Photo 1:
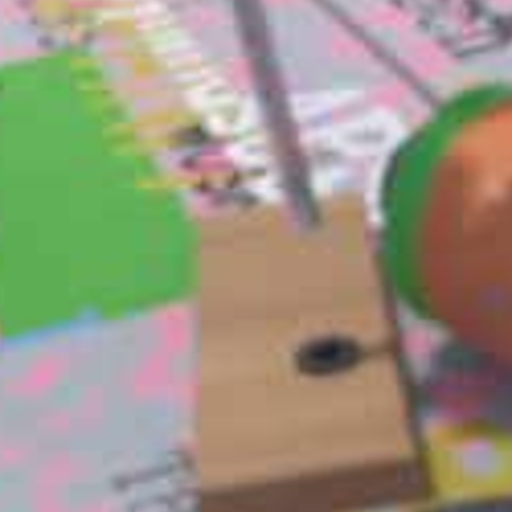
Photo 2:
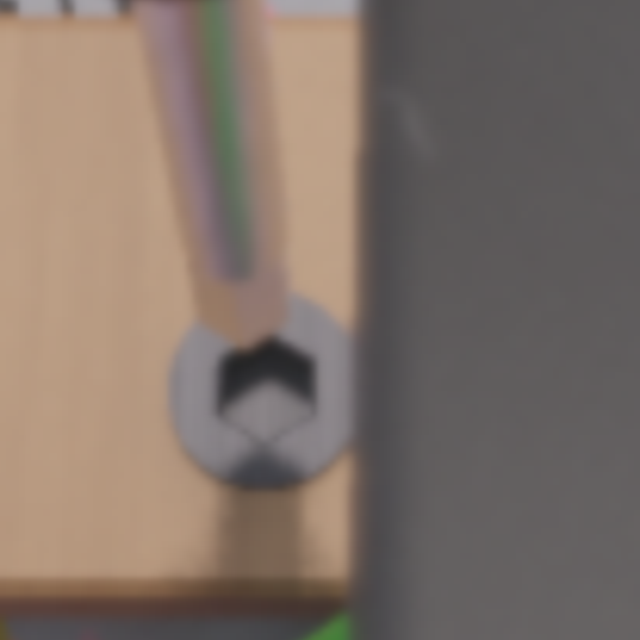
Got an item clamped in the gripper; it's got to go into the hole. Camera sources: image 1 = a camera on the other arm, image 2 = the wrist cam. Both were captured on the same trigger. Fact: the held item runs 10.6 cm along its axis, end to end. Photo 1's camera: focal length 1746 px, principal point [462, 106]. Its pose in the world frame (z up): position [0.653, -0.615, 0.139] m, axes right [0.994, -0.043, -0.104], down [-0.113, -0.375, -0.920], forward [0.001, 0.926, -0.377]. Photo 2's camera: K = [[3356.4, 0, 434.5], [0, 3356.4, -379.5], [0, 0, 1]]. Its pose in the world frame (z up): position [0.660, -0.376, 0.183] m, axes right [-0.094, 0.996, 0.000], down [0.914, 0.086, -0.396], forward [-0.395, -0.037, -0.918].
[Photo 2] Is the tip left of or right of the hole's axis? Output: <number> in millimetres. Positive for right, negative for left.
0.0
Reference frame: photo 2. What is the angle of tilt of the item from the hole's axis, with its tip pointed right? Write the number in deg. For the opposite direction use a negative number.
0
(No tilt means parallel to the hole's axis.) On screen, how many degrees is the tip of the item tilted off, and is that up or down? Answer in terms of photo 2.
5°, down
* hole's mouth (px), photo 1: [327, 351]
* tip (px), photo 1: [307, 229]
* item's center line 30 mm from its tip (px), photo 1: [256, 38]
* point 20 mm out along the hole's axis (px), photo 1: [308, 231]
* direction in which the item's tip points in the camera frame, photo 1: [0.20, 0.90, 0.38]
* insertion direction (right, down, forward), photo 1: [0.10, 0.92, 0.38]
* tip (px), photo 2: [244, 299]
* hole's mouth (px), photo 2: [265, 386]
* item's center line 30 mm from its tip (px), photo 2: [208, 57]
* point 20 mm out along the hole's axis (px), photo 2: [245, 305]
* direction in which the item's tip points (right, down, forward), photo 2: [0.00, 0.48, 0.88]
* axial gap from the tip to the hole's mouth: 20.4 mm
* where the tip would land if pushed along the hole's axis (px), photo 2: [265, 383]
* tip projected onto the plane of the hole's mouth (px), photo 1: [326, 352]
